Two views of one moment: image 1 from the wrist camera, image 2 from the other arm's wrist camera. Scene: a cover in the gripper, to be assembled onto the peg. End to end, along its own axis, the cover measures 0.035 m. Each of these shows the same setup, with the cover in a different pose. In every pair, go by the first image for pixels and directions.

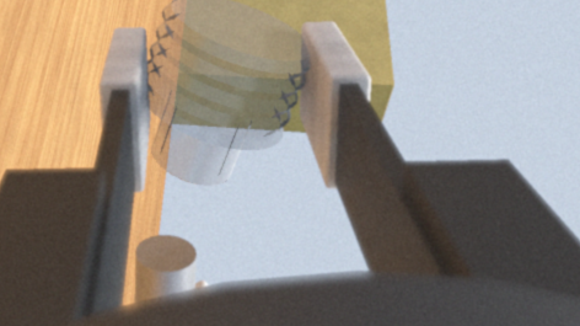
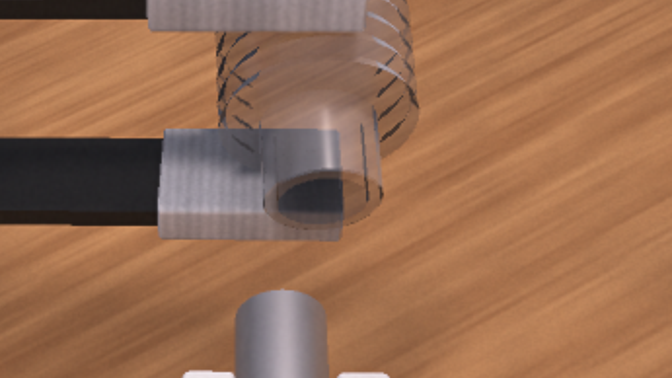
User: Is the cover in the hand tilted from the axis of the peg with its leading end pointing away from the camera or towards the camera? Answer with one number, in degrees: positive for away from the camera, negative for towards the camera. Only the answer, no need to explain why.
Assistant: 2

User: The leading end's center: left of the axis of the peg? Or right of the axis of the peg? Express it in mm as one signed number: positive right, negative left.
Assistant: 5.0
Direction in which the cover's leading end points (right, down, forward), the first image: [-0.29, 0.88, 0.38]
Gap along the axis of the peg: 20.8 mm

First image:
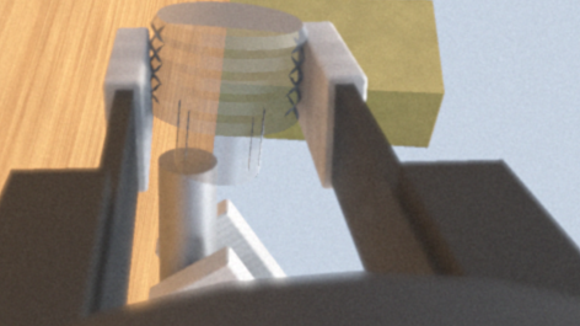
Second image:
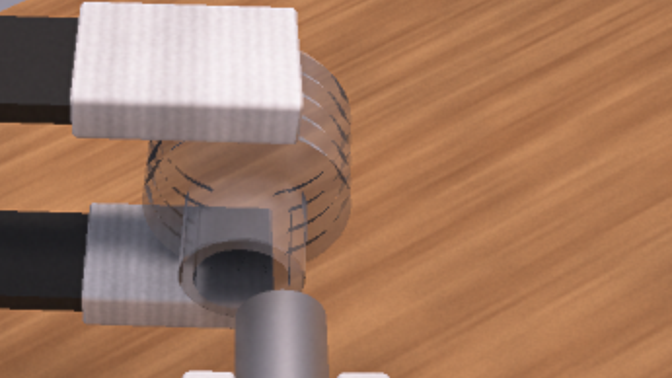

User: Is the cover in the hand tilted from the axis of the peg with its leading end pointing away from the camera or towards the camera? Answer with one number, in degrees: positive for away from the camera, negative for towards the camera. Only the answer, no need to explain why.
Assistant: -2

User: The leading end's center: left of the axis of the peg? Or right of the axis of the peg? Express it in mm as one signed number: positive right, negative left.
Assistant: 6.8
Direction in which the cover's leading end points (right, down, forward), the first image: [-0.05, 0.96, 0.28]
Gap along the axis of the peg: 2.0 mm
